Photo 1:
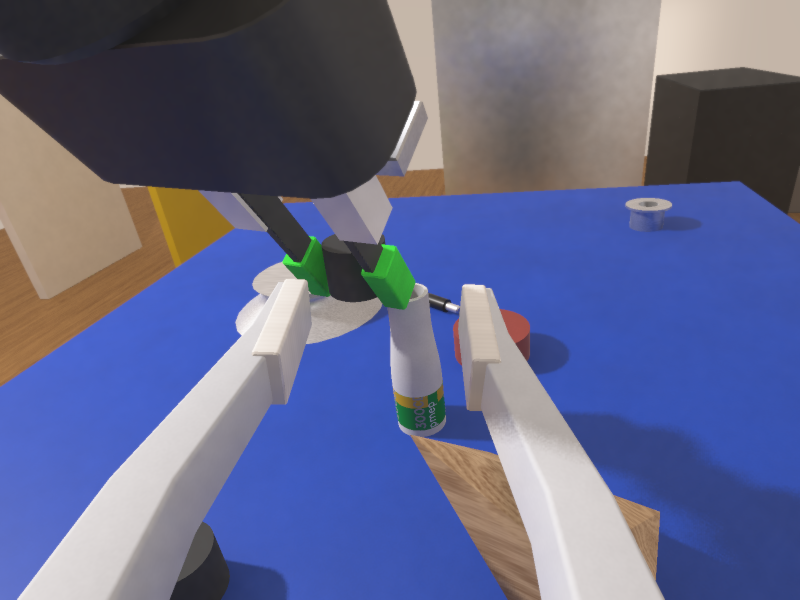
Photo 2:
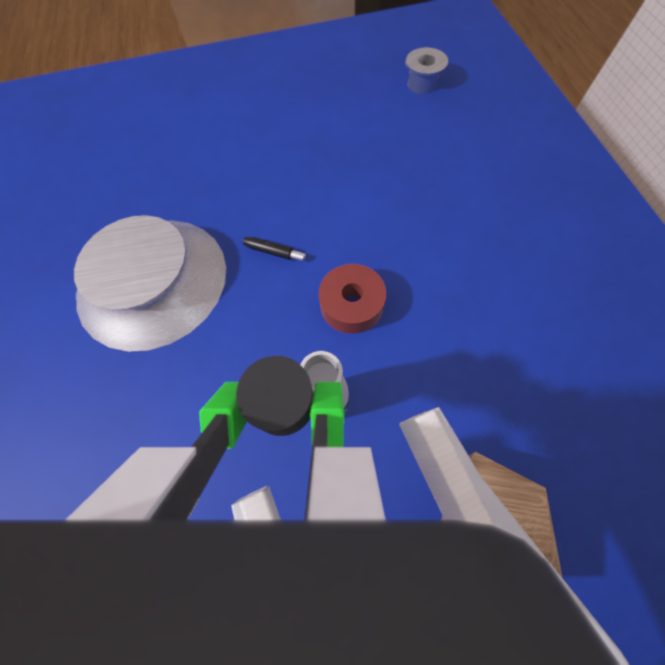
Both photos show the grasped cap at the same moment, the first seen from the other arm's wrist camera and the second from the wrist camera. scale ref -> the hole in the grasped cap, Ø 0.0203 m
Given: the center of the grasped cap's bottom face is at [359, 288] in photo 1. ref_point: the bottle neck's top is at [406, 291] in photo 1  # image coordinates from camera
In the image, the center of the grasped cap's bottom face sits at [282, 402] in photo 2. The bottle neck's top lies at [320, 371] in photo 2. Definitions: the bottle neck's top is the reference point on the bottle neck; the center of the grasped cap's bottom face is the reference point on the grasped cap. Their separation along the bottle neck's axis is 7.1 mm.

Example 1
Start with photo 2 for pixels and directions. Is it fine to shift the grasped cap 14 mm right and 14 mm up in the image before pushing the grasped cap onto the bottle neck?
No. Swing the grasped cap's rear end 2 degrees left, pivoting on its leading end. Then make that move, and guide it straight on.
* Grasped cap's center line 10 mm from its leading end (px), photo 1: [356, 265]
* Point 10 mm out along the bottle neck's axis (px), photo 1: [404, 270]
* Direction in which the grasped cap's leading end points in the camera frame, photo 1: [0.07, 0.87, 0.48]
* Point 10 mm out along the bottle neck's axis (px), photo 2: [318, 364]
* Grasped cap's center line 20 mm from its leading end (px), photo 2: [274, 392]
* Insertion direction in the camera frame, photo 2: [0.04, 0.38, 0.93]
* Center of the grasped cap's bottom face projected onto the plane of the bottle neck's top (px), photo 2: [285, 405]
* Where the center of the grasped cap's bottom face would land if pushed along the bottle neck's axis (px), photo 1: [362, 303]
